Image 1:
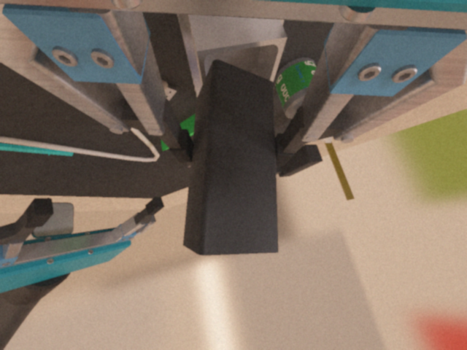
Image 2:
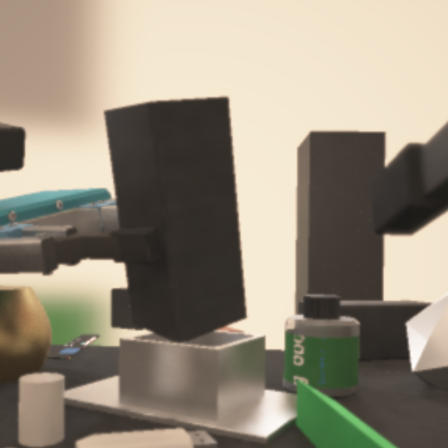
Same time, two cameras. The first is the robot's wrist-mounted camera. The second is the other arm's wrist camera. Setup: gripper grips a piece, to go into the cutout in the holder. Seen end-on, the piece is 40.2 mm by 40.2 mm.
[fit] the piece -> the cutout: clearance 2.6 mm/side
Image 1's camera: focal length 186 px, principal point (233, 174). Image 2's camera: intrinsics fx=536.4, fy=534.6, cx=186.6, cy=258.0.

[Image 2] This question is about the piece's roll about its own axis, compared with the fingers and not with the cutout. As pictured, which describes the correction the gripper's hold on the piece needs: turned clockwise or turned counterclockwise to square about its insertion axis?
It needs to be turned counterclockwise.

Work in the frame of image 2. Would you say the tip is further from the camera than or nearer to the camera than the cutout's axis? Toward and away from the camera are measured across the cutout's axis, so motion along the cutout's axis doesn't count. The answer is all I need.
Nearer

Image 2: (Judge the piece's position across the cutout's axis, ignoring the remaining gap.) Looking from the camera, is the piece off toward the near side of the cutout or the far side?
Near side

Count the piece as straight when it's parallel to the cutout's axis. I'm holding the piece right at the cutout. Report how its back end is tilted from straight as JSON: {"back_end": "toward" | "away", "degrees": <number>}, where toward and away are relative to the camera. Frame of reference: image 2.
{"back_end": "toward", "degrees": 13.5}

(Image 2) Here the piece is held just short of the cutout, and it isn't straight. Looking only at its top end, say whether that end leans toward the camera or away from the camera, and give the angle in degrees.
Toward the camera, 13.5°

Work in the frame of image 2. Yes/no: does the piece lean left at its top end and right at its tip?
yes

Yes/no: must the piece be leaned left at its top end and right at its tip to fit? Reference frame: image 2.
no

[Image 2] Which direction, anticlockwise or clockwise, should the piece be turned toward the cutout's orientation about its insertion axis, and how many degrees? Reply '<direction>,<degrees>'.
anticlockwise,23.1

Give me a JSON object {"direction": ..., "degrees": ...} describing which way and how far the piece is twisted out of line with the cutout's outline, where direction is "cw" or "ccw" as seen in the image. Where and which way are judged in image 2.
{"direction": "cw", "degrees": 23.1}
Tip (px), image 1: (232, 92)
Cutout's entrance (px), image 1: (240, 79)
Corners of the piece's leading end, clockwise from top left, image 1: (214, 57), (275, 82), (244, 115), (195, 100)
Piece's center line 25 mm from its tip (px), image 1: (231, 125)
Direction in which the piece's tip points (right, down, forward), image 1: [0.03, -0.97, 0.26]
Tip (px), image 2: (188, 320)
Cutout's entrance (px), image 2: (195, 336)
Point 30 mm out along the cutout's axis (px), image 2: (196, 274)
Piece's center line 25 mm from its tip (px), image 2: (183, 268)
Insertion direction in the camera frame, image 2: [-0.02, 1.00, 0.00]
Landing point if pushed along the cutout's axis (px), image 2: (188, 338)
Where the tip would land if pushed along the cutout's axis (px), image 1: (229, 81)

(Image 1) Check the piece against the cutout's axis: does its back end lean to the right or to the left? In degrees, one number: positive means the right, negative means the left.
-14.7
